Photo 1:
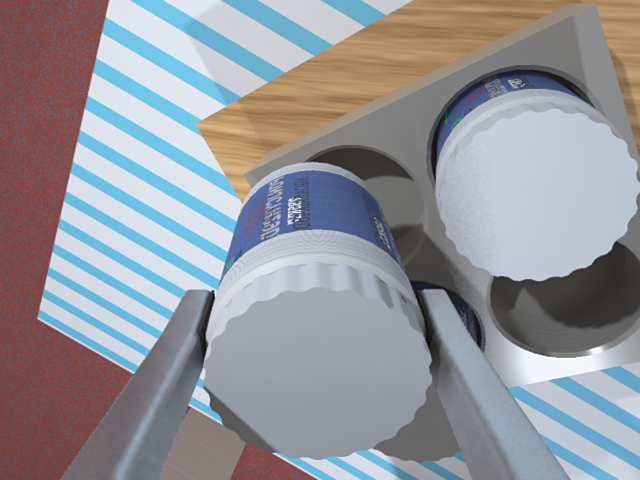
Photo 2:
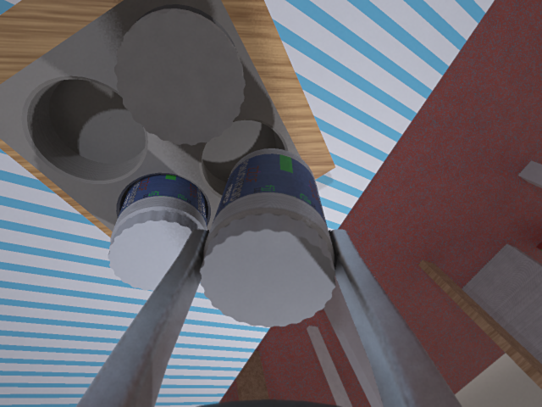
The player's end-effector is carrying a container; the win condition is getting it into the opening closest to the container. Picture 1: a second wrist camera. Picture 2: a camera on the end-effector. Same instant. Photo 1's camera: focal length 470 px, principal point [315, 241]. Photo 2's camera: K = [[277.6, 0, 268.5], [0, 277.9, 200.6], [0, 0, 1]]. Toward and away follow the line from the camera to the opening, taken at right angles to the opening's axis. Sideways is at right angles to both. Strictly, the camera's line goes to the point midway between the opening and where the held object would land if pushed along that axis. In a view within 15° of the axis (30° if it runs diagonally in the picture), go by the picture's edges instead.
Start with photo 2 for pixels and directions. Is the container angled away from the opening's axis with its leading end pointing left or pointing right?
right
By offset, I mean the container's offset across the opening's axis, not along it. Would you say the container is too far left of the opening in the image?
No
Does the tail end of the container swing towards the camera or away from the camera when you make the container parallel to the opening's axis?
away
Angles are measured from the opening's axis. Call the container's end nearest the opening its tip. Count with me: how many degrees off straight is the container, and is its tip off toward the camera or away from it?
6 degrees, away from the camera.
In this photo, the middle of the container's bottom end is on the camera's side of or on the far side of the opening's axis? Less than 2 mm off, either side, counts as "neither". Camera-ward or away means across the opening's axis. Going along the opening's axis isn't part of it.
far side
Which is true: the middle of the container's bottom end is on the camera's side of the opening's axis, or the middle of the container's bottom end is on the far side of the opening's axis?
far side
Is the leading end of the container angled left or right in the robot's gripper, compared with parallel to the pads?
right
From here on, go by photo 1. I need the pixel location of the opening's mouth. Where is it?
[353, 217]
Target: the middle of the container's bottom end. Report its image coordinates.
[311, 231]
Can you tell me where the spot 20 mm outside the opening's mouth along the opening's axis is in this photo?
[346, 233]
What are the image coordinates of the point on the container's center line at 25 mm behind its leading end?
[312, 259]
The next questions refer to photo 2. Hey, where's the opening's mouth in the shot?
[245, 164]
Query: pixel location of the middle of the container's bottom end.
[271, 189]
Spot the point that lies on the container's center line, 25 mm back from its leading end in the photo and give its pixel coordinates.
[270, 207]
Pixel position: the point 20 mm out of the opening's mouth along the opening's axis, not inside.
[250, 174]
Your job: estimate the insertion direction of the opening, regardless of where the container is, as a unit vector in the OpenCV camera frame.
[-0.24, -0.50, 0.83]
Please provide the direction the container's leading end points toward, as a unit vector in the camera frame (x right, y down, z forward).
[0.03, -0.51, 0.86]
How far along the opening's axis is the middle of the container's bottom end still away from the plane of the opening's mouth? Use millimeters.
35.1 mm
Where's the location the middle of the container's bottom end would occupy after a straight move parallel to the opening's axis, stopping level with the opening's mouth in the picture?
[261, 170]
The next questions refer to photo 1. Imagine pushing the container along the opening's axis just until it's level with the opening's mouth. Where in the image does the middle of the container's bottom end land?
[328, 202]
